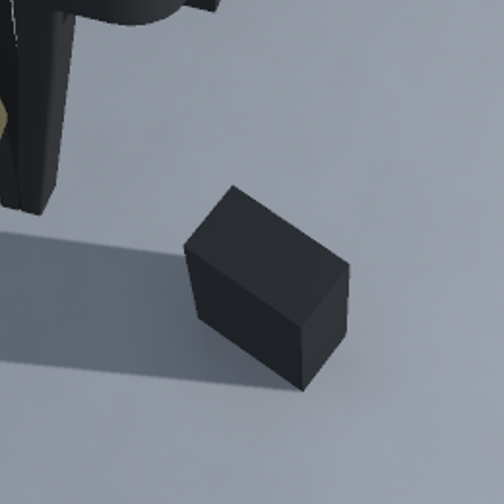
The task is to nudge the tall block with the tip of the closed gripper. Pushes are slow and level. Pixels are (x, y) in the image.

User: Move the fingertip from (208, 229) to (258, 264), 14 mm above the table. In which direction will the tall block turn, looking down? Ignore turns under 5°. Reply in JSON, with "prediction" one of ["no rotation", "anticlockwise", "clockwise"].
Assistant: {"prediction": "clockwise"}
